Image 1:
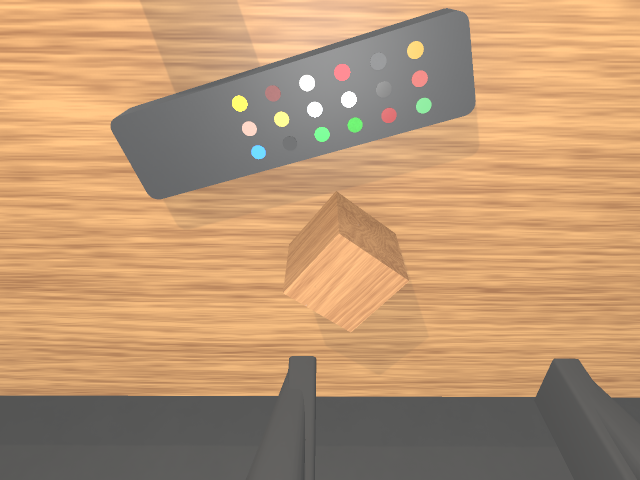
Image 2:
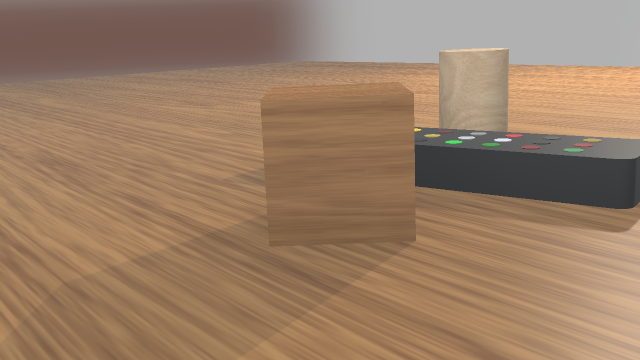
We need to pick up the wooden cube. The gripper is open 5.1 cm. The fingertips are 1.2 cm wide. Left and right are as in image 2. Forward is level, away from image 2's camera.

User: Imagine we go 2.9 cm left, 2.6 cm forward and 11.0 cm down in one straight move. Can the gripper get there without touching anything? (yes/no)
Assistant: yes
